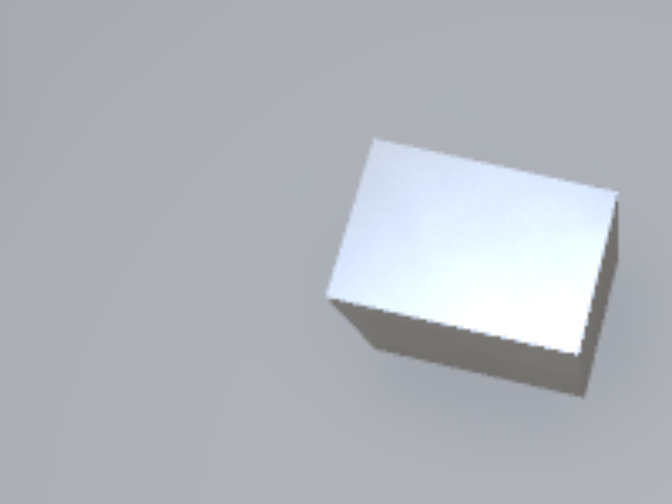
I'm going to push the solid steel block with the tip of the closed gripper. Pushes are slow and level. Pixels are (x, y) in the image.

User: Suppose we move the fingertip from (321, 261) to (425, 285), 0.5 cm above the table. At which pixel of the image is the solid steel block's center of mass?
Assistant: (486, 277)

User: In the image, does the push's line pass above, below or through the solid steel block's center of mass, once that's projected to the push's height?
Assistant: Through it

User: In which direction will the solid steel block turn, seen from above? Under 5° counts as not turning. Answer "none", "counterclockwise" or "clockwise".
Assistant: none
